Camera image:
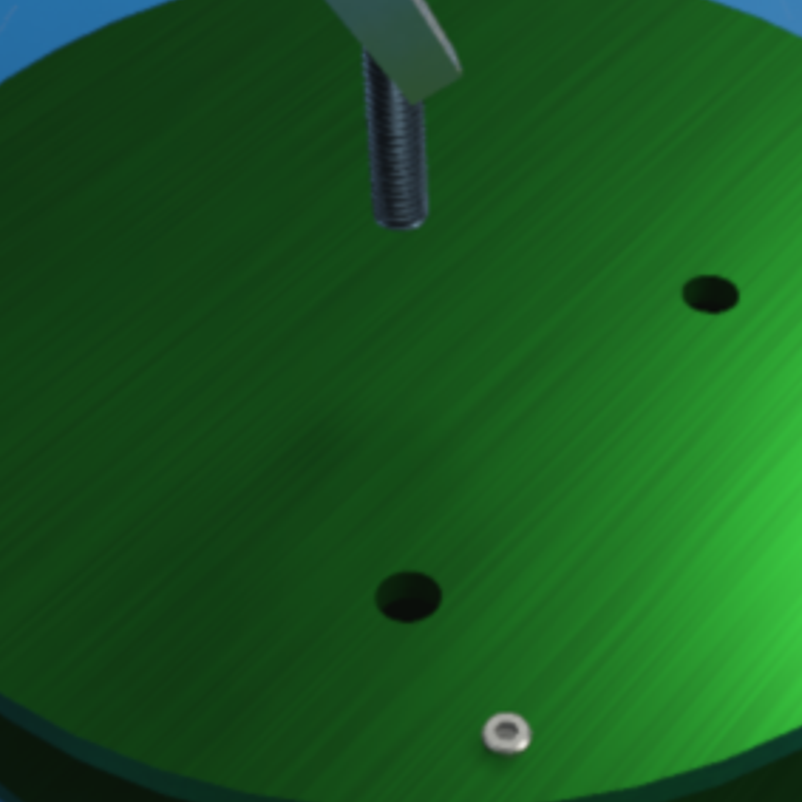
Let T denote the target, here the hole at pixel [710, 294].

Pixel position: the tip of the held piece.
(400, 214)

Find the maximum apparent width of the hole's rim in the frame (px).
59 px

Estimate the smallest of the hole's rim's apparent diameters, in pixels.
39 px

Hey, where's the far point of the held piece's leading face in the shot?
(402, 197)

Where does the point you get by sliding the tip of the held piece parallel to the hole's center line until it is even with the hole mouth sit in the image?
(405, 338)

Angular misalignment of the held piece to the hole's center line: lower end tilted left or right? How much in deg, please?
0°

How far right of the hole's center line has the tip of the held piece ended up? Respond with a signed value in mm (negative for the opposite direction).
-35

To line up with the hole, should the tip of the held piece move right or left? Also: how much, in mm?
Right, 35 mm

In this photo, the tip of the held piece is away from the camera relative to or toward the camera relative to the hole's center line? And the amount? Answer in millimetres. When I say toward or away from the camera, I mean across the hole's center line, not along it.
Toward, 9 mm

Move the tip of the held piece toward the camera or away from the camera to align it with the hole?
Away

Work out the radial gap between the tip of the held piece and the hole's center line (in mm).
36 mm
